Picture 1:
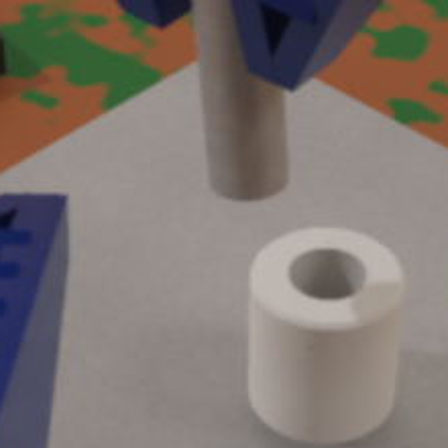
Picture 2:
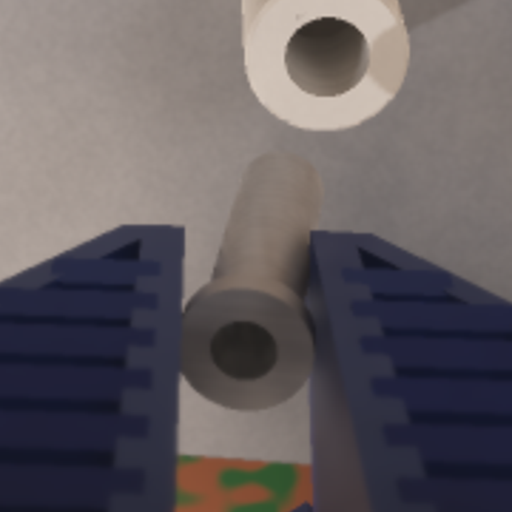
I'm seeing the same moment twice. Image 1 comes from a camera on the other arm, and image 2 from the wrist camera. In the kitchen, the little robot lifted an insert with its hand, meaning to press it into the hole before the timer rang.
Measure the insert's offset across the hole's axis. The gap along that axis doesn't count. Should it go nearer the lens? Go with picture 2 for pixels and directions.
Yes
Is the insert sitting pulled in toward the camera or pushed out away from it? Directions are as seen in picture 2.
Pushed out away from the camera, 5.3 mm.
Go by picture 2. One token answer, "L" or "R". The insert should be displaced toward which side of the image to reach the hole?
R
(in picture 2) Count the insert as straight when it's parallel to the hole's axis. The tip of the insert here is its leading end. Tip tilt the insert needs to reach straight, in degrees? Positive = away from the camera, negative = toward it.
-3°
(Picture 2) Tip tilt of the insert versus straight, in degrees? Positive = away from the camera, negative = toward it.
+3°
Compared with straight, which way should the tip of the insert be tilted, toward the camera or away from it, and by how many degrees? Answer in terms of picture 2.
Toward the camera, 3°
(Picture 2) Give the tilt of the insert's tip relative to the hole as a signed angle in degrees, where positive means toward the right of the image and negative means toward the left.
+7°
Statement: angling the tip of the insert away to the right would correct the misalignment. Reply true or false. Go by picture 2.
false
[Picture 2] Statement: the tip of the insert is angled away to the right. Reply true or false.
true
